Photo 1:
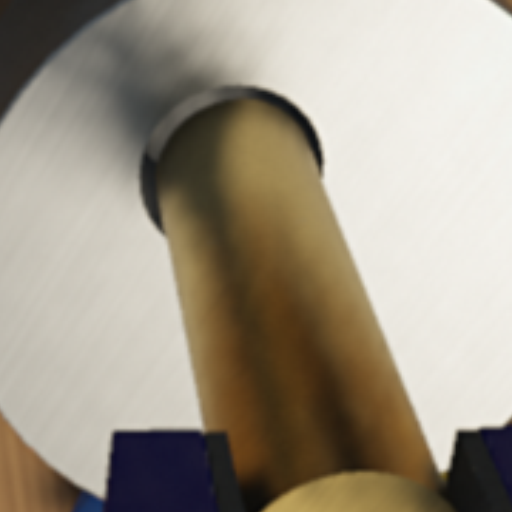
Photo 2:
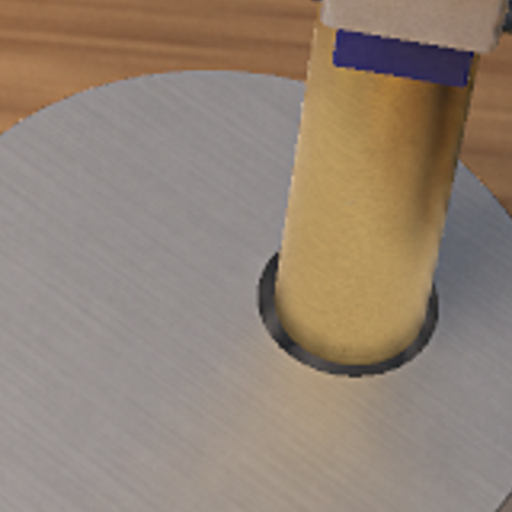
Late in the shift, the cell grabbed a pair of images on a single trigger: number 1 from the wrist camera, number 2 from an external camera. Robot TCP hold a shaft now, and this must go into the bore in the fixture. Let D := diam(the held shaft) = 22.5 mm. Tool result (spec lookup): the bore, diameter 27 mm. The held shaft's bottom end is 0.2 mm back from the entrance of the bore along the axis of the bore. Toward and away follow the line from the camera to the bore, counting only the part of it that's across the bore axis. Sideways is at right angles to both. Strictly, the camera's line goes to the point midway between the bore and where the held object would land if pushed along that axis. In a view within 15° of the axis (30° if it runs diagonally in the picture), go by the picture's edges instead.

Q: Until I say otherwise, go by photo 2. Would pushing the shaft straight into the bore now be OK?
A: Yes. It's lined up and straight, so guide it straight in.
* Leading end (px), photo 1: (233, 173)
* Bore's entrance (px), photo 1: (231, 175)
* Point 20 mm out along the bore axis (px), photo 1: (249, 237)
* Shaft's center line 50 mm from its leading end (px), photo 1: (285, 351)
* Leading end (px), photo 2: (350, 302)
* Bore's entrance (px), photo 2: (348, 301)
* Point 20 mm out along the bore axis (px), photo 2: (362, 219)
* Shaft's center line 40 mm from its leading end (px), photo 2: (380, 134)
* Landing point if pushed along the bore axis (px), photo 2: (350, 302)
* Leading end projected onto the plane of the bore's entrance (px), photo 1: (233, 173)
